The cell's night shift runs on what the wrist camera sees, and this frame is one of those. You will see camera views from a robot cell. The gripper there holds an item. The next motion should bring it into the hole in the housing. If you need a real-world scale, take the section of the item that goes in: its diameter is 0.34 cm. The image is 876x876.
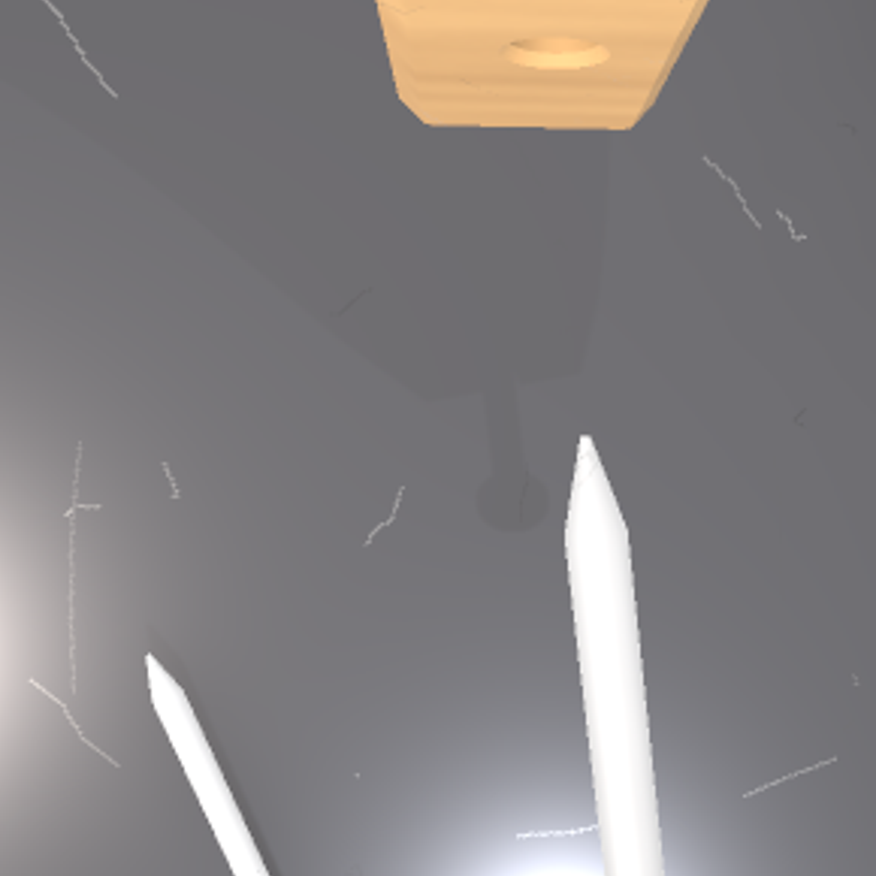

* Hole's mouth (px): [555, 53]
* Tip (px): [585, 436]
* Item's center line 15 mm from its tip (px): [616, 711]
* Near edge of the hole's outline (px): [554, 41]
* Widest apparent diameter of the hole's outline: 88 px
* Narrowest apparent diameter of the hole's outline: 24 px
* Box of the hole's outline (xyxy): [511, 41, 598, 65]
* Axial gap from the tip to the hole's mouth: 18.0 mm
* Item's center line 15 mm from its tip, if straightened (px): [599, 714]
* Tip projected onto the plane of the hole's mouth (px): [565, 66]

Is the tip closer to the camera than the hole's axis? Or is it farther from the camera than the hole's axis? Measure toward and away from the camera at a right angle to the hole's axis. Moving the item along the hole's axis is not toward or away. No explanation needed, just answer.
Farther

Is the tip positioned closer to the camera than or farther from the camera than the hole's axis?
Farther

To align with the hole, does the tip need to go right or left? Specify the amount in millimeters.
0.5 mm left

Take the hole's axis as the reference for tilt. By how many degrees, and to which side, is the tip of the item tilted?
3.5° to the left
